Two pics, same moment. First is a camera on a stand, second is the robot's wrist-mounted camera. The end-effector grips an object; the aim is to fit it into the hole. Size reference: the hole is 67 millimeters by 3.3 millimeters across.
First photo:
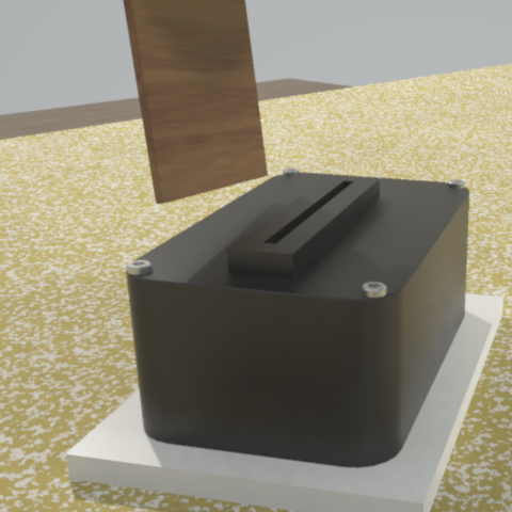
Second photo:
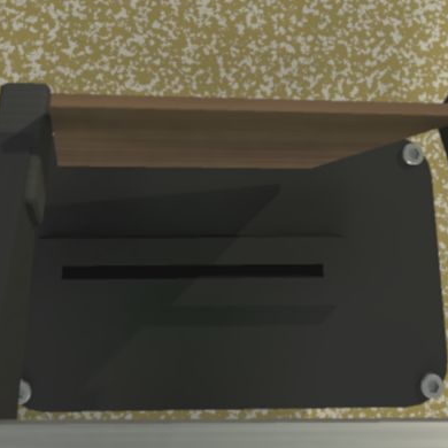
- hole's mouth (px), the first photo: (314, 208)
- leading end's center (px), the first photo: (218, 188)
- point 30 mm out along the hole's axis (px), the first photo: (310, 97)
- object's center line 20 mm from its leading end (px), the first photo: (208, 115)
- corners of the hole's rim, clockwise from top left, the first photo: (262, 242), (343, 180), (354, 181), (275, 243)
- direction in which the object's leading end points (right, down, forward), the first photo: [0.09, 0.97, 0.24]
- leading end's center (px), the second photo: (187, 163)
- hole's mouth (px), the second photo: (193, 271)
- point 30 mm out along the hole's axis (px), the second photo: (204, 299)
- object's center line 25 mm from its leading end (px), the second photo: (207, 149)
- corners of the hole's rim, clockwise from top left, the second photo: (61, 265), (323, 263), (323, 277), (61, 279)
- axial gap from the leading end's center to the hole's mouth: 4.1 mm
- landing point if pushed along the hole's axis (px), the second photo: (186, 162)
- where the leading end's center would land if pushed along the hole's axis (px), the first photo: (219, 202)

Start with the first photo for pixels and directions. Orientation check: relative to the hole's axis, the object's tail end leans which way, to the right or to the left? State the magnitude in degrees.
5° left

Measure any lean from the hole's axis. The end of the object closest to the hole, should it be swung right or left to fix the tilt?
It should be swung left.

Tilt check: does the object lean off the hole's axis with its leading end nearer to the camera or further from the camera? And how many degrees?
9° nearer

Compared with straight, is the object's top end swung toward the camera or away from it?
The top end is swung away from the camera.

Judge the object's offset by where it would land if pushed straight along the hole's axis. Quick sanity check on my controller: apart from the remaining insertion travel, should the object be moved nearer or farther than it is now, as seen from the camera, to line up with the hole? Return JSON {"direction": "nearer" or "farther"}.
{"direction": "nearer"}
